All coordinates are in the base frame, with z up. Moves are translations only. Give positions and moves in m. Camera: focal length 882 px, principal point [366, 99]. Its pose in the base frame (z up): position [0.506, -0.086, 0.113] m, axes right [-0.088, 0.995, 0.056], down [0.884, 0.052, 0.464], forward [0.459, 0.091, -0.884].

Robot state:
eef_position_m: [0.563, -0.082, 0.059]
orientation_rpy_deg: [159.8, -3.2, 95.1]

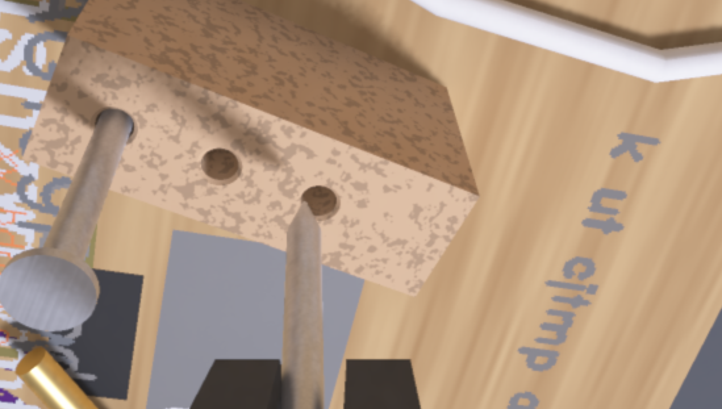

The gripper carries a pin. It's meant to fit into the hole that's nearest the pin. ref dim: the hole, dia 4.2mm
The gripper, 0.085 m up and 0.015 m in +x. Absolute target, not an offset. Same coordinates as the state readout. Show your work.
Now at [0.563, -0.082, 0.059]
Move by [0.015, 0.000, 0.085]
x: 0.563 + 0.015 = 0.578
y: -0.082 + 0.000 = -0.082
z: 0.059 + 0.085 = 0.144
Final answer: [0.578, -0.082, 0.144]
